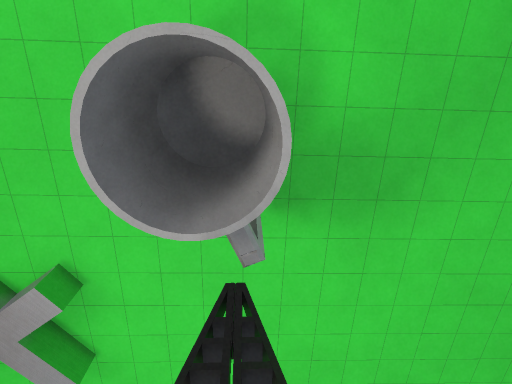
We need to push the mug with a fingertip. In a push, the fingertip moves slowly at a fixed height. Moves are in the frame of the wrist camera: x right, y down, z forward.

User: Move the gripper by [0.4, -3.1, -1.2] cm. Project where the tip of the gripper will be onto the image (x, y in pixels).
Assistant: [241, 238]

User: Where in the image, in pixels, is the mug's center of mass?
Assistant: [208, 133]

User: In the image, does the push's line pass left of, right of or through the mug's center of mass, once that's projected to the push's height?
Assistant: Right of it

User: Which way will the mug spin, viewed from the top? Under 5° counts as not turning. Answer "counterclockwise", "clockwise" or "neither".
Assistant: counterclockwise

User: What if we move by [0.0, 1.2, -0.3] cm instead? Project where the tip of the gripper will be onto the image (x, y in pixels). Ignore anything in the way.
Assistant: [235, 313]

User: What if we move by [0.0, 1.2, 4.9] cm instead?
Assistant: [240, 284]

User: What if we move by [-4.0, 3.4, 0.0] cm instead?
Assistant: [163, 350]

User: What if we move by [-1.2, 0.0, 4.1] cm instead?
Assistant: [222, 270]

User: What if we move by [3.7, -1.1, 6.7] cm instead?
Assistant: [288, 247]

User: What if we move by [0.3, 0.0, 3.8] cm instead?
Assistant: [243, 271]

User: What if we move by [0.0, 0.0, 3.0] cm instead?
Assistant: [238, 274]
